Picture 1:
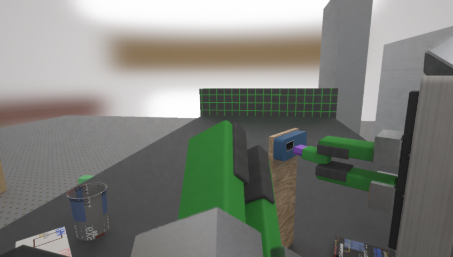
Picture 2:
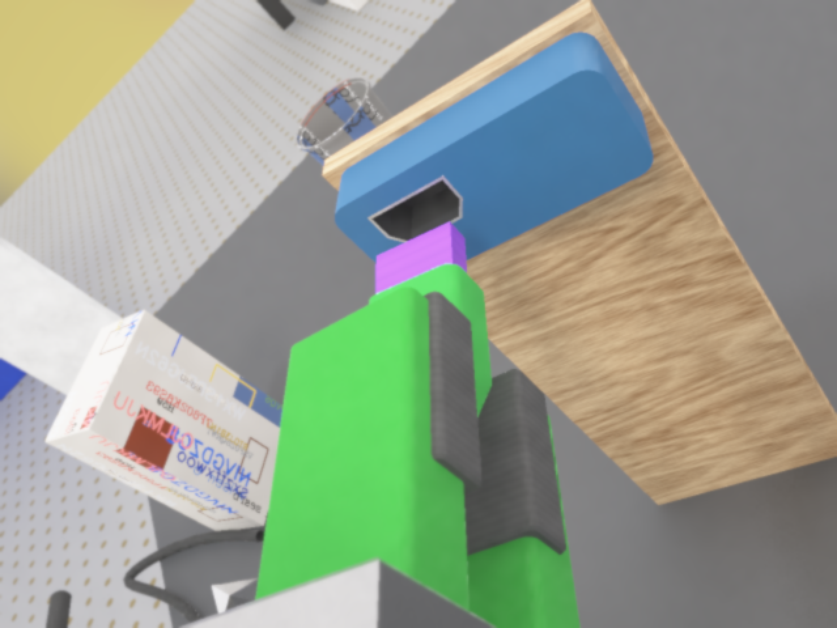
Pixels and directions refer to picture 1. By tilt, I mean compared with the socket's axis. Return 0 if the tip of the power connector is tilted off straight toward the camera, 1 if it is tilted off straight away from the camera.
0

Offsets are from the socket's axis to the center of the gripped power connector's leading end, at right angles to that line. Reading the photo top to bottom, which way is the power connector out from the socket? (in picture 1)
Toward the bottom

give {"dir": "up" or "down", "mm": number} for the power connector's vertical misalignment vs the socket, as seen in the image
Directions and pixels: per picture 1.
{"dir": "down", "mm": 1.9}

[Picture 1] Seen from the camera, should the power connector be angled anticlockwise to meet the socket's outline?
Yes

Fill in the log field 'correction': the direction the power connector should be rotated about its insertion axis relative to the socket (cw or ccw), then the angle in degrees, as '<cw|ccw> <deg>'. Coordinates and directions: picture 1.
ccw 3

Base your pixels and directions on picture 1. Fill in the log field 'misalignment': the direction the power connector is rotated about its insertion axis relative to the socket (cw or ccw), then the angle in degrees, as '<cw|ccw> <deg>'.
cw 3

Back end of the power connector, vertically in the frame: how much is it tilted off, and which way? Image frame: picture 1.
5°, down

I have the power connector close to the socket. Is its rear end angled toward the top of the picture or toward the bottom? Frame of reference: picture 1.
Bottom
